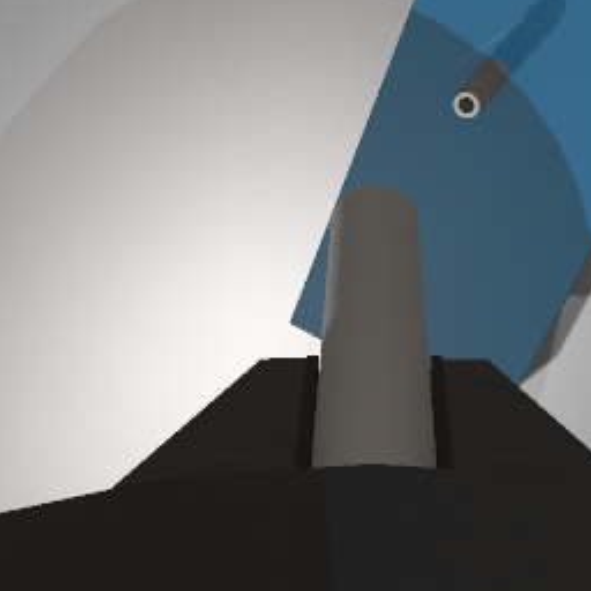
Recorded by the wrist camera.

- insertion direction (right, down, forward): [0.33, -0.36, 0.87]
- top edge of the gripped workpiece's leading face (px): (374, 184)
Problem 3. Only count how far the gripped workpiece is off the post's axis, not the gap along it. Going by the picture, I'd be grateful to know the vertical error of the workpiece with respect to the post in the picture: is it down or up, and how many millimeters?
Down, 5.5 mm
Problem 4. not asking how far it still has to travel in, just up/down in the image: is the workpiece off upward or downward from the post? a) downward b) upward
a
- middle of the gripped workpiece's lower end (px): (374, 223)
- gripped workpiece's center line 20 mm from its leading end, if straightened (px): (310, 300)
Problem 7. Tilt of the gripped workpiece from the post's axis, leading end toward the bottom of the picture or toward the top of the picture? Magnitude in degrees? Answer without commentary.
up, 2°
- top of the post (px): (466, 105)
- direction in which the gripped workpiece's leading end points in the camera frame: [0.00, -0.41, 0.91]
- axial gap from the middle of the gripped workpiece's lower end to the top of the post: 30.1 mm
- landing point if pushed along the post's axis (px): (445, 139)
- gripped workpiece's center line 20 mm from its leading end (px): (374, 311)
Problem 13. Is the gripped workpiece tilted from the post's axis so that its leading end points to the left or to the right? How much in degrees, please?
left, 19°
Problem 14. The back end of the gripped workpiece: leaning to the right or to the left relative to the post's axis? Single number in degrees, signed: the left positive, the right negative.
-19
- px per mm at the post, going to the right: 7.0
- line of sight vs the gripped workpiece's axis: 27°
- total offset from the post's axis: 6.3 mm
